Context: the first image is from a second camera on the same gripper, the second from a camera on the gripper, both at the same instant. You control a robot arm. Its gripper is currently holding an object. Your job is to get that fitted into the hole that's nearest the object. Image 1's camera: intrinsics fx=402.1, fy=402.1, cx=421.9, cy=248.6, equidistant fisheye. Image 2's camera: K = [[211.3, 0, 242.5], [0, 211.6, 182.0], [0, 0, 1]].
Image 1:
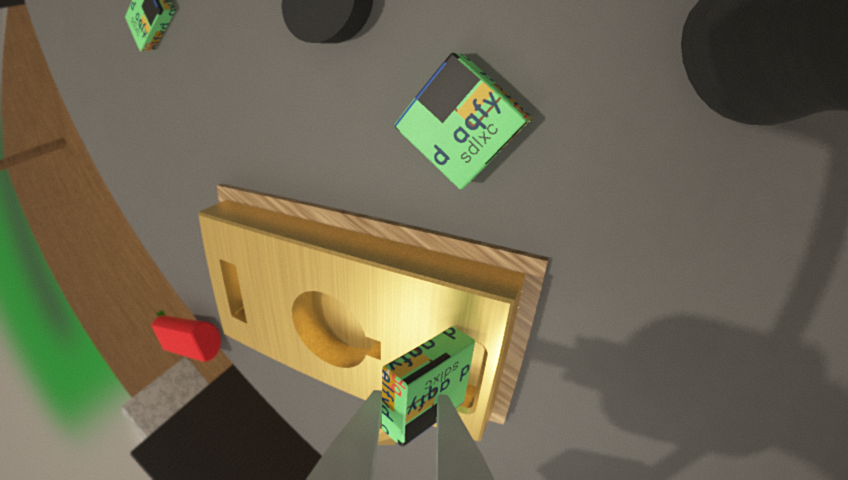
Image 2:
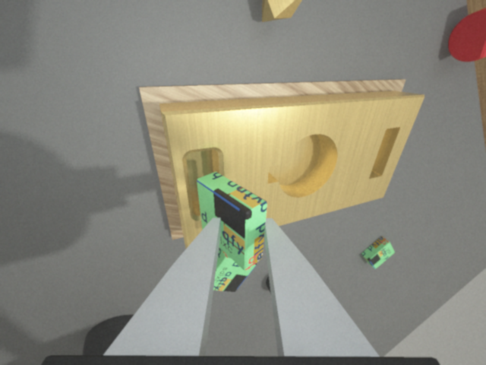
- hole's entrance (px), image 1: (458, 377)
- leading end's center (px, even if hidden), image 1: (458, 365)
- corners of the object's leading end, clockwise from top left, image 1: (452, 326), (475, 339), (463, 401), (444, 387)
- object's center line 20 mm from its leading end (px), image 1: (421, 390)
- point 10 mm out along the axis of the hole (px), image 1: (450, 393)
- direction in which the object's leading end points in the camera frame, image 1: [0.71, -0.27, 0.65]
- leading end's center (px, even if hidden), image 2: (208, 203)
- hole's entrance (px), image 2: (206, 187)
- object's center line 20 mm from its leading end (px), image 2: (234, 222)
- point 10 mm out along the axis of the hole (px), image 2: (211, 197)
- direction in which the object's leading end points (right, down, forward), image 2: [-0.68, -0.38, 0.62]
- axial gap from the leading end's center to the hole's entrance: 2 mm
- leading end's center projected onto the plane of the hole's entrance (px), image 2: (207, 200)
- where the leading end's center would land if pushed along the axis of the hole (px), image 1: (460, 362)

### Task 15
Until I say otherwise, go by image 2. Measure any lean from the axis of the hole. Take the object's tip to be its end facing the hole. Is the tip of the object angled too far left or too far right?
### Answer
Too far left

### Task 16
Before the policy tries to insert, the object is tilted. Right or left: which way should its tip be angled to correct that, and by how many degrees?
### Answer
Right, 21 degrees

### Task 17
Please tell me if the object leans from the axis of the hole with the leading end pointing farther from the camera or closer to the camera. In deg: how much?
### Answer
7° closer

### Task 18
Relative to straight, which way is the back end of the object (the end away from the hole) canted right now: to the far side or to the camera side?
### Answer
Far side

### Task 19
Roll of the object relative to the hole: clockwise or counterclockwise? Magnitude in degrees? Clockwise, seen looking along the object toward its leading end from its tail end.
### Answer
0°

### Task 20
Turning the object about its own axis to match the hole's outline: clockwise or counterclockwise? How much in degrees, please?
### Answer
0°

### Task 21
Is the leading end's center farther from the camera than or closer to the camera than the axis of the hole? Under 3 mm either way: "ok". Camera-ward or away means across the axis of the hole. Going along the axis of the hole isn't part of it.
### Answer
farther

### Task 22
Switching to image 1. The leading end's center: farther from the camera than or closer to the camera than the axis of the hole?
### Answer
closer

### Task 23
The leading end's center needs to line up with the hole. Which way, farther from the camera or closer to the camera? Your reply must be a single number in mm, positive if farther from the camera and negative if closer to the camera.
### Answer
8
